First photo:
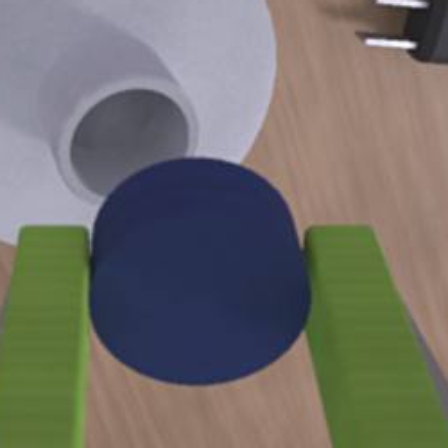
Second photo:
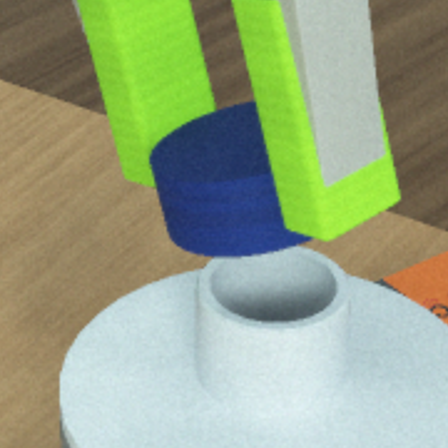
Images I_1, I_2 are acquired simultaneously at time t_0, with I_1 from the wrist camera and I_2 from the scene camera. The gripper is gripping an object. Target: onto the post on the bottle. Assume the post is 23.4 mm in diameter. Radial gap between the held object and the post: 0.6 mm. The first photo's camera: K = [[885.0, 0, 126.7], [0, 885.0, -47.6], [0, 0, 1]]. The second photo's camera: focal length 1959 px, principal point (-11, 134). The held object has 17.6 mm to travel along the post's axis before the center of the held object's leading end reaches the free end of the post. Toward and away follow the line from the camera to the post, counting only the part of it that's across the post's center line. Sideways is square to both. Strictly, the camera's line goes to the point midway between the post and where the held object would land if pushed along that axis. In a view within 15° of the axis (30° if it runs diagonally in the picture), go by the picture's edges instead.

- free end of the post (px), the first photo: (130, 144)
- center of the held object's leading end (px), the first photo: (193, 240)
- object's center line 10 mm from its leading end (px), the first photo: (198, 293)
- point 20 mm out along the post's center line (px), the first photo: (171, 220)
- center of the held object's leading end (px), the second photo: (264, 212)
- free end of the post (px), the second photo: (273, 284)
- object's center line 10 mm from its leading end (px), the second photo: (249, 149)
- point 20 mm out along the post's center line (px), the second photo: (276, 173)
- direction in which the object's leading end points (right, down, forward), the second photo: [0.26, 0.90, 0.34]
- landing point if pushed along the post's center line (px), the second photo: (262, 310)
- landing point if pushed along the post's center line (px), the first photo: (155, 172)

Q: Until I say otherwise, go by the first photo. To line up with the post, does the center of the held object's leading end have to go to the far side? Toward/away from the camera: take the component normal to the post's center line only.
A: no

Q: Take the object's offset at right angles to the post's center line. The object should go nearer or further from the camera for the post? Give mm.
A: Nearer, 7 mm.

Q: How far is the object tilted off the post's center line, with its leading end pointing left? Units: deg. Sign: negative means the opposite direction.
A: -16

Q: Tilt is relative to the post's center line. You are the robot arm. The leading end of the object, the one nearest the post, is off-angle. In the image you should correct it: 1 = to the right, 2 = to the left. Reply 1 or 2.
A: 2

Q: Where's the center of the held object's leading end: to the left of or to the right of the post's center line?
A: right

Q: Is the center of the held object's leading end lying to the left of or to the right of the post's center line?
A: right

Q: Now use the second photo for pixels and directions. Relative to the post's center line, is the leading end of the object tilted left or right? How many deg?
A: right, 14°

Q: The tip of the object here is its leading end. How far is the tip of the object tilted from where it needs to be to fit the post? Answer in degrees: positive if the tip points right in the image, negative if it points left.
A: +14°
